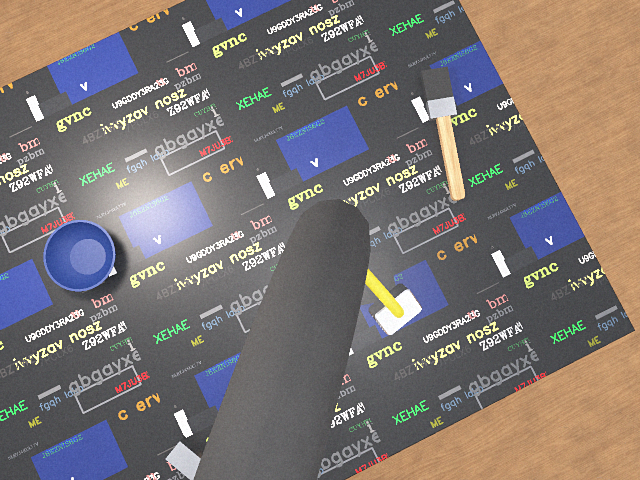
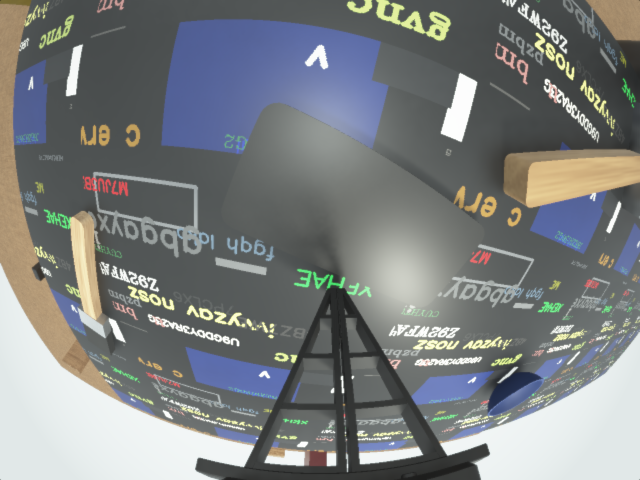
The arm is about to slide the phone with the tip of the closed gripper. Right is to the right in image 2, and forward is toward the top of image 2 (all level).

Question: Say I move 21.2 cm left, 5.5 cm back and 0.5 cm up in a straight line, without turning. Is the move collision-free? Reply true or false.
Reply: true
